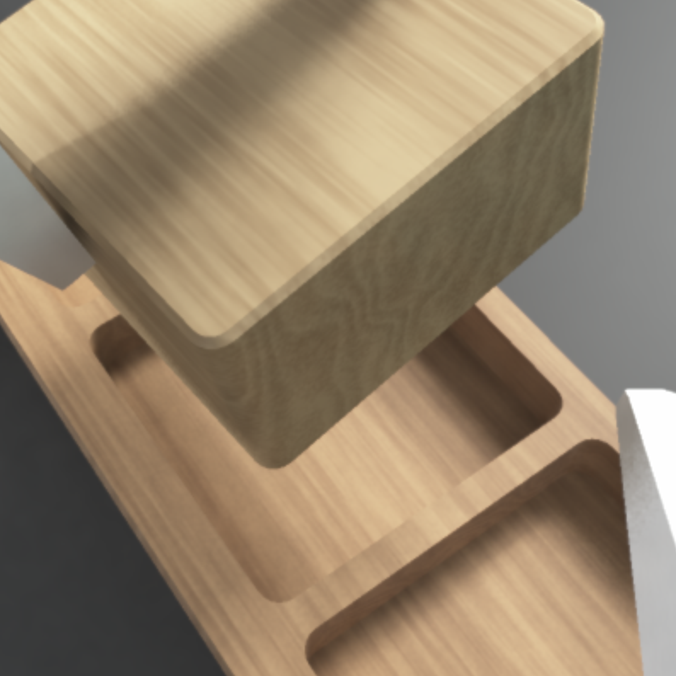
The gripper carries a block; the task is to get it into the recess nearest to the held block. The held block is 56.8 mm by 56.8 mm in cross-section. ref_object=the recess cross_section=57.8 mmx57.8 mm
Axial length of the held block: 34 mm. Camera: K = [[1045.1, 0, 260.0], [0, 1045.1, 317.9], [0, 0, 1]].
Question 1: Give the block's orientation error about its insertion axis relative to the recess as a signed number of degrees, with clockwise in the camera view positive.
-5.0°
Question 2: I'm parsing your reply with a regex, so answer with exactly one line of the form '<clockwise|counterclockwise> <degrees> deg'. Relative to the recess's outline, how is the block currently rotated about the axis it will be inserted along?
counterclockwise 5.0 deg
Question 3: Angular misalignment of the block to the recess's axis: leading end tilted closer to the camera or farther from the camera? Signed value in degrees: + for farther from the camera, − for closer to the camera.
+2.7
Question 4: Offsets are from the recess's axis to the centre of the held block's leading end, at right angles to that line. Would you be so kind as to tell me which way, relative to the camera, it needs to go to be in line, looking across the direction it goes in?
Toward the camera
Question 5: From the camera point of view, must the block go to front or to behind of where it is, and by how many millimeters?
To front, 7.1 mm
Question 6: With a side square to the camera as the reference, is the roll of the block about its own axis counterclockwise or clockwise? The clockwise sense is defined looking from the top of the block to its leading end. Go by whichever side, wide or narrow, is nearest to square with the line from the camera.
Counterclockwise
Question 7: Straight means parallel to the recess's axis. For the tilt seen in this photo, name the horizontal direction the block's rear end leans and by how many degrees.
Left, 8.3°
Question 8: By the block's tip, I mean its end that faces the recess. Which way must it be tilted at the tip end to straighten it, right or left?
left
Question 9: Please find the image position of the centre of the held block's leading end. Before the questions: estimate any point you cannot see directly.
(298, 214)
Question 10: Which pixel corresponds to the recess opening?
(318, 369)
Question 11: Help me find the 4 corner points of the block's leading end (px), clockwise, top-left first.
(44, 222), (318, 13), (584, 204), (274, 472)
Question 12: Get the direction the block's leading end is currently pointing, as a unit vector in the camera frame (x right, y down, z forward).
[0.20, 0.49, 0.85]
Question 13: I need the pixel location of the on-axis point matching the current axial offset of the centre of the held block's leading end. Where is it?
(317, 254)
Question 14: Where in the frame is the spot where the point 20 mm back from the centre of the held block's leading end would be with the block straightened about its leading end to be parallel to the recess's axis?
(295, 116)
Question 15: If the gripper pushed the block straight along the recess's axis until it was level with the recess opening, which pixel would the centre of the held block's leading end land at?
(303, 333)
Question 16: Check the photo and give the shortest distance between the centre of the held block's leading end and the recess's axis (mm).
7.5
